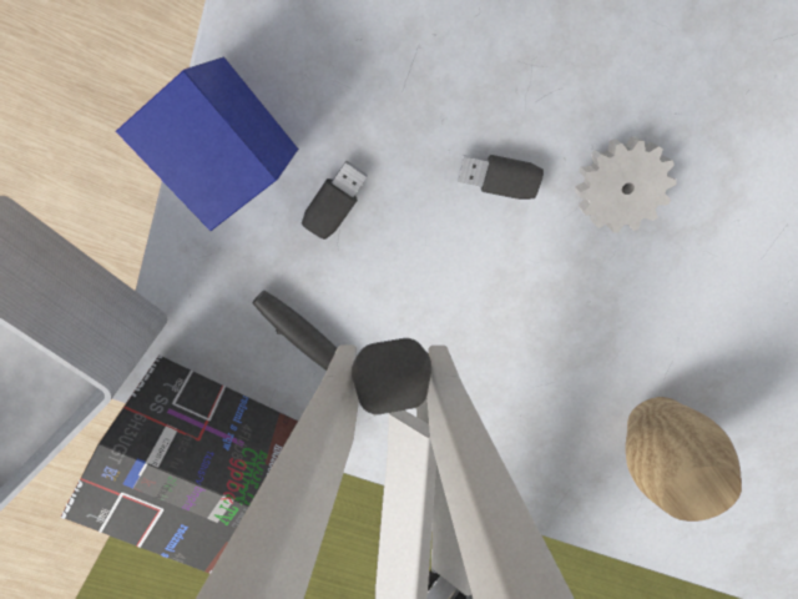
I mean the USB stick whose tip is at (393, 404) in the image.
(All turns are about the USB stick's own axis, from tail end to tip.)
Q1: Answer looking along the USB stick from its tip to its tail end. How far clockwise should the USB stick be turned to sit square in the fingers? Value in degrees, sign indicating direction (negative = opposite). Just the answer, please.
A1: -10
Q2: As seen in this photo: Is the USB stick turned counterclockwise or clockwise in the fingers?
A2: counterclockwise
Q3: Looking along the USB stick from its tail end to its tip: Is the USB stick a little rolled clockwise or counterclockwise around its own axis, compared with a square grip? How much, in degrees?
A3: 10 degrees counterclockwise
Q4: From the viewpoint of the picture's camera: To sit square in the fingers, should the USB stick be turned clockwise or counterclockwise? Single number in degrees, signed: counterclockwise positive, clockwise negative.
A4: -10
